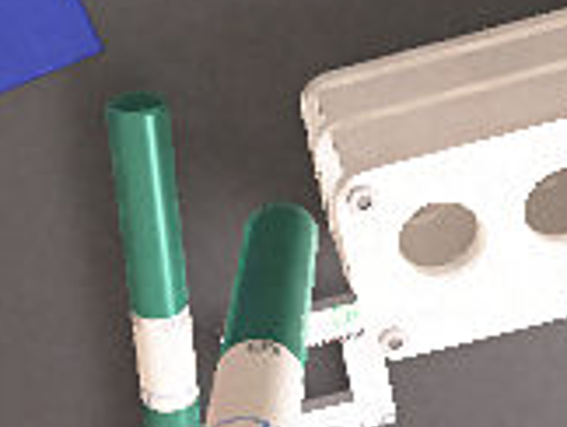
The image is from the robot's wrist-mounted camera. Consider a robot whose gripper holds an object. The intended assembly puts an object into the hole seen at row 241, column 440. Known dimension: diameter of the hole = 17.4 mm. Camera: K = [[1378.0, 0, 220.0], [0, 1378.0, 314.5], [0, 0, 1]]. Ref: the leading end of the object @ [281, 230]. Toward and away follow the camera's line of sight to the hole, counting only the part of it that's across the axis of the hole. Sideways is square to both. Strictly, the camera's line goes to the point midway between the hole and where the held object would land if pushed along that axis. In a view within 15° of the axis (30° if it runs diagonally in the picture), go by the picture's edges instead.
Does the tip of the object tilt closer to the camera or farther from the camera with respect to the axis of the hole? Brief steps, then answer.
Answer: Tip at [281, 230]
50 mm back along its center line: [261, 367]
If it were straight, that would be at [320, 376]
The difference has a component of 24.9 px closer to the camera
At about 5.17 px/mm, that's 24.9 / 5.17 = 4.8 mm
Its rear end leans asin(4.8 / 50) = 6° that way, so its tip points farther from the camera
Answer: farther

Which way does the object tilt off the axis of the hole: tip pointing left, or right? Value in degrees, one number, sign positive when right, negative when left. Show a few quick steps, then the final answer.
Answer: Tip at [281, 230]
50 mm back along its center line: [261, 367]
If it were straight, that would be at [320, 376]
The difference has a component of 51.5 px left
At about 6.22 px/mm, that's 51.5 / 6.22 = 8.3 mm
Its rear end leans asin(8.3 / 50) = 10° that way, so its tip points right
Answer: 10

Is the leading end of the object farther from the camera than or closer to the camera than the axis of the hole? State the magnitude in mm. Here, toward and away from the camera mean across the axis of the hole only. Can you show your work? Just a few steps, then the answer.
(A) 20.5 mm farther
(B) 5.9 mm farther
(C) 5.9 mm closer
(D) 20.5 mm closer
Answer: Tip at [281, 230], hole at [440, 241]
Gap along the axis ≈ 9.7 mm
Pushed straight in, it lands at [275, 208]
Its miss has a component of 89.2 px closer to the camera
Scale that way ≈ 4.35 px/mm
Offset = 89.2 / 4.35 = 20.5 mm
Answer: D
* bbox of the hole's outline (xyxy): [398, 203, 482, 278]
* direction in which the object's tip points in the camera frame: [0.10, -0.49, 0.87]
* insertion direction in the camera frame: [-0.09, -0.52, 0.85]
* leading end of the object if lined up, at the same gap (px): [451, 264]
